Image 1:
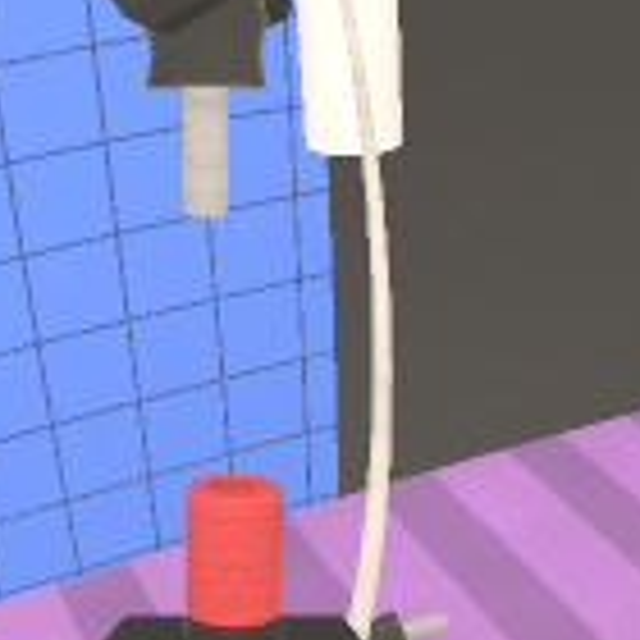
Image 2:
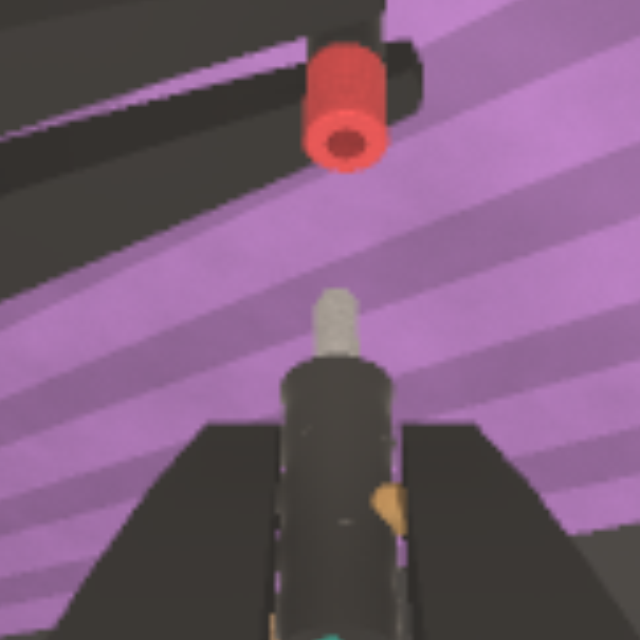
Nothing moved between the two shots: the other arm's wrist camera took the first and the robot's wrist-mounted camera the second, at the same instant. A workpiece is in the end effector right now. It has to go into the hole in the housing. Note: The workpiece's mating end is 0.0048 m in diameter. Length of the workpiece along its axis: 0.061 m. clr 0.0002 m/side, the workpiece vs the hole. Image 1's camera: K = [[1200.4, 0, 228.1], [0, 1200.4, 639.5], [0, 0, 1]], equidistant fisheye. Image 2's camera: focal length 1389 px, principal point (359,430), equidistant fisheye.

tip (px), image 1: (206,216)
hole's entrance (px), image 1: (233,485)
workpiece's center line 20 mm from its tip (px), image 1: (205,27)
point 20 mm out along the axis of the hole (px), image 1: (234,305)
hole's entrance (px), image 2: (346,144)
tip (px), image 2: (336,297)
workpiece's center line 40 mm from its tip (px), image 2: (337,602)
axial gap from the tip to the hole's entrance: 29.5 mm
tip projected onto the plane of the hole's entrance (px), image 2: (336,129)
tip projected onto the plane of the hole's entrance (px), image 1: (207,486)
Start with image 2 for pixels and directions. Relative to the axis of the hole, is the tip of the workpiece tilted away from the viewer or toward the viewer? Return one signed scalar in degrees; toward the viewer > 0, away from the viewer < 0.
0
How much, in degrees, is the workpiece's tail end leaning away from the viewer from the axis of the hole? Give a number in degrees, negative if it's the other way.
0
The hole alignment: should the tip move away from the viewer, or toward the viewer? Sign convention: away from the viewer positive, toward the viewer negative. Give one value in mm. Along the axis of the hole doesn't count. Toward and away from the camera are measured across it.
2.6
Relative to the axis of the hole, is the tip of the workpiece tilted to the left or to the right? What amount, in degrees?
0°
